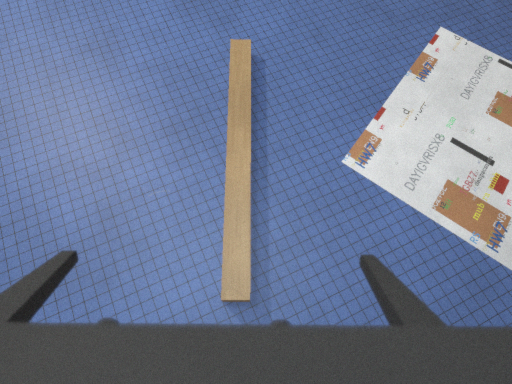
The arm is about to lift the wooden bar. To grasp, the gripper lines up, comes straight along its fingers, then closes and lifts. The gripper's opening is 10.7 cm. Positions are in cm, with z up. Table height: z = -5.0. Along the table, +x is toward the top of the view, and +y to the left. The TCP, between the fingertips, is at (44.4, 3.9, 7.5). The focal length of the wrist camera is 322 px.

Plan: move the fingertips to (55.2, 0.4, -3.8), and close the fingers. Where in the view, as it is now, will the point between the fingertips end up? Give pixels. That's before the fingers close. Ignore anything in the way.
(277, 154)

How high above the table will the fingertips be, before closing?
1.2 cm

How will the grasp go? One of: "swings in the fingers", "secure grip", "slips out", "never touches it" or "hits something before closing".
secure grip
